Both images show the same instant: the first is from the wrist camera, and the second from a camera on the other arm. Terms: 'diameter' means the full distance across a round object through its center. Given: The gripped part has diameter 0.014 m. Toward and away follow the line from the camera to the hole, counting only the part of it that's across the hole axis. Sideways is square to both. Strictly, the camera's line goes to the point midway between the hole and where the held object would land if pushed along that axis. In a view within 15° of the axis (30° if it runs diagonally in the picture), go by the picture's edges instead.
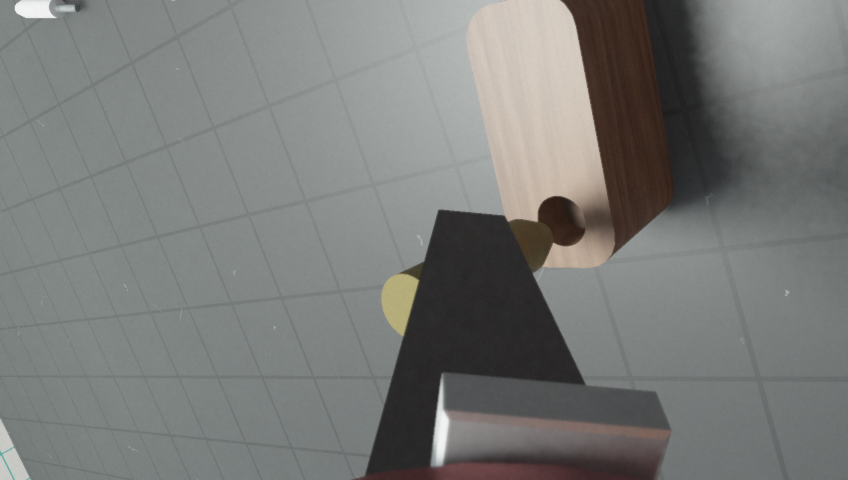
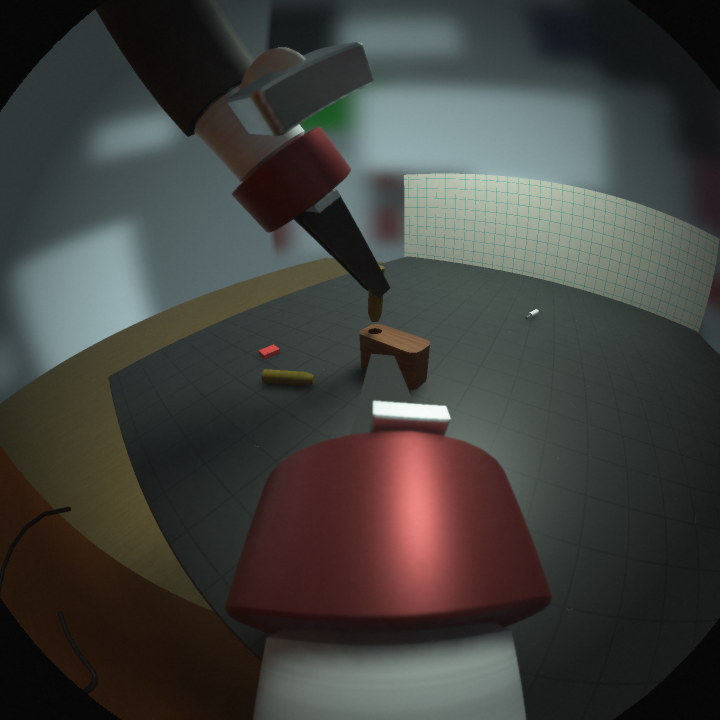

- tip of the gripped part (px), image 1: [538, 237]
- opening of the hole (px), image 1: [561, 221]
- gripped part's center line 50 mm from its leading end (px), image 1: [422, 299]
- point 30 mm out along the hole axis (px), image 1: [501, 264]
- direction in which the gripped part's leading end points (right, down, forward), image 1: [0.60, -0.26, 0.76]
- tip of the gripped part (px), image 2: [374, 320]
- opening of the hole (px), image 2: [374, 331]
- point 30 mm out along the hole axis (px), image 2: [374, 303]
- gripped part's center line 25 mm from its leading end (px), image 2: [375, 297]
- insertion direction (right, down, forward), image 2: [0.03, 0.87, 0.49]
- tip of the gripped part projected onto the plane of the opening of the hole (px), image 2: [374, 331]
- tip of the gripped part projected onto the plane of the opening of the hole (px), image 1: [561, 221]
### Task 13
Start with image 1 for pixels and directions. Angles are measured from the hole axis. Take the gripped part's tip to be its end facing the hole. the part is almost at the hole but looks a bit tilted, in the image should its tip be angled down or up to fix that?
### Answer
its tip should be angled up.
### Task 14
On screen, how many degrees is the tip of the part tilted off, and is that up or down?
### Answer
4°, down
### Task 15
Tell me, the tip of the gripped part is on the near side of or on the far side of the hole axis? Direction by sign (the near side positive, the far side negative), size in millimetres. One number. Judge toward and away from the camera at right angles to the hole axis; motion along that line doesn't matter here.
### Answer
0
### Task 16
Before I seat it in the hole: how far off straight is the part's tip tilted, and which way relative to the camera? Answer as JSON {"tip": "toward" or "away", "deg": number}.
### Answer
{"tip": "away", "deg": 5}
